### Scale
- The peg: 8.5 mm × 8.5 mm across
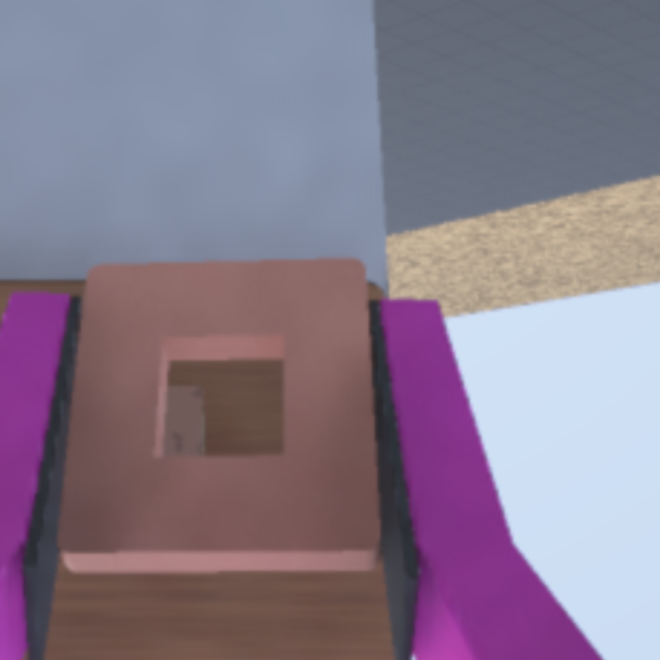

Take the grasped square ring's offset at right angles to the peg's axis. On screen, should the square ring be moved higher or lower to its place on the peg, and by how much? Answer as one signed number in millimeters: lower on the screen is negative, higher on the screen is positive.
+0.8 mm

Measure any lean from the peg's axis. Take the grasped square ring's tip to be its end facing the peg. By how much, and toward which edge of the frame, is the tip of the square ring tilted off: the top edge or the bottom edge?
19° toward the bottom edge

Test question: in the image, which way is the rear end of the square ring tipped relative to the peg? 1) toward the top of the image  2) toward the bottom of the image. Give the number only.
1

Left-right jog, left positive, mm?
6.7 mm

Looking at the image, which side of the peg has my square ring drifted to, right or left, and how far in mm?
Right, 6.7 mm

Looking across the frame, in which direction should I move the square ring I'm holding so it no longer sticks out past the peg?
To the left.
